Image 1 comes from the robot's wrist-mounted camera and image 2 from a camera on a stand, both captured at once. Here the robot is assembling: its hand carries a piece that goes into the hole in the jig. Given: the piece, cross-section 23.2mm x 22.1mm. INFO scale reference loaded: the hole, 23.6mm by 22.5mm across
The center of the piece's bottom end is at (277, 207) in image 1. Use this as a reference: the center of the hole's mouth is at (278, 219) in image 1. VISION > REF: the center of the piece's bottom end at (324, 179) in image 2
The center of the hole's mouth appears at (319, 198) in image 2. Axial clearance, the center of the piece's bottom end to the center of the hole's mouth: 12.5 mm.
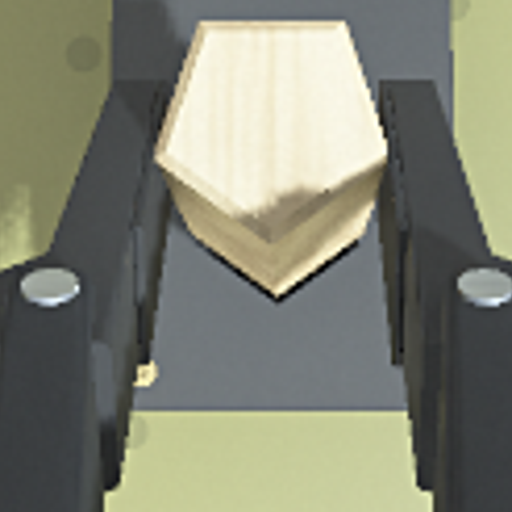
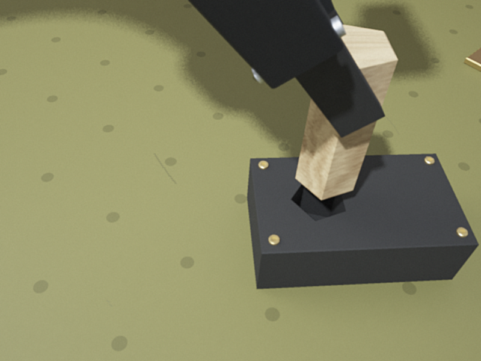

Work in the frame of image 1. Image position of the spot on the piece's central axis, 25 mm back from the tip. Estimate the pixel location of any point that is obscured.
(275, 179)
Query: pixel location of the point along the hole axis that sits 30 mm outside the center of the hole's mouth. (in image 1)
(276, 188)
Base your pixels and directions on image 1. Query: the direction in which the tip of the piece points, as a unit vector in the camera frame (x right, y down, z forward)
[0.00, 0.25, 0.97]
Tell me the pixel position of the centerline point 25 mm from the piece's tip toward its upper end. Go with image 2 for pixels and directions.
(336, 134)
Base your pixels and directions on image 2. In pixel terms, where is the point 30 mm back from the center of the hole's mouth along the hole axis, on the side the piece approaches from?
(332, 149)
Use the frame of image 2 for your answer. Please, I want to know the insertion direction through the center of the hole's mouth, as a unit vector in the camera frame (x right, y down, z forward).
[-0.04, 0.65, 0.76]
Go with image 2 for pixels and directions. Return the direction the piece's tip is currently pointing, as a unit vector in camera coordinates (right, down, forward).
[-0.04, 0.65, 0.76]
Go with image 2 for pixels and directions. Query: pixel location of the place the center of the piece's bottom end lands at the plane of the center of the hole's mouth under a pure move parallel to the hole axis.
(319, 198)
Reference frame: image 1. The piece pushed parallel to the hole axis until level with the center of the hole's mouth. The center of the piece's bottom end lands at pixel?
(278, 218)
